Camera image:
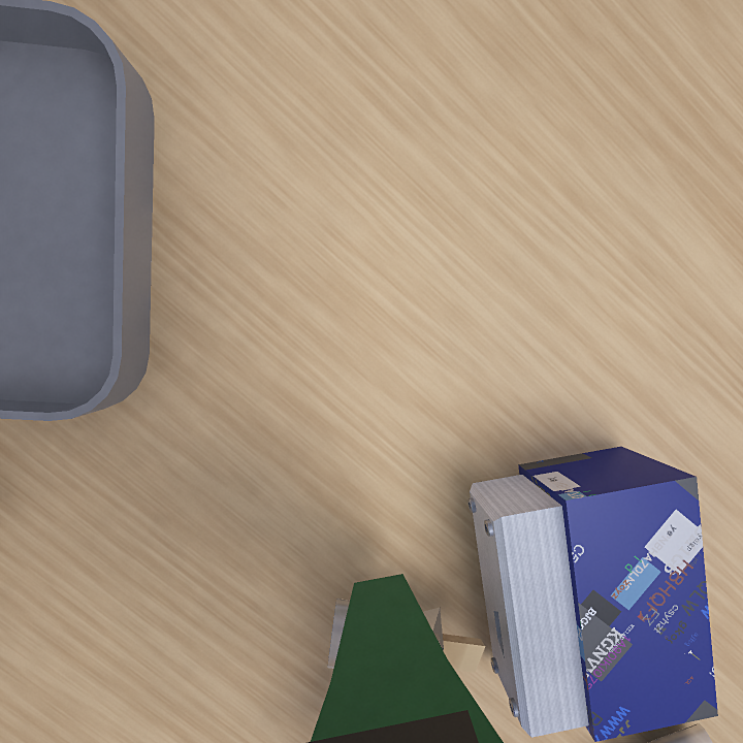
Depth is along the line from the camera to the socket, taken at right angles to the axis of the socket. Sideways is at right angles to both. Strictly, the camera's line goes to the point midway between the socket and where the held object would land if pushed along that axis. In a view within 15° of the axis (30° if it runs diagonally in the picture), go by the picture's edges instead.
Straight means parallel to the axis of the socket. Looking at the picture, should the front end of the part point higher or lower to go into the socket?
higher
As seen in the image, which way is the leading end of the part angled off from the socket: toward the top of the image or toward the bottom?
bottom
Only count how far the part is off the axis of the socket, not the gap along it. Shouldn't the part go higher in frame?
Yes
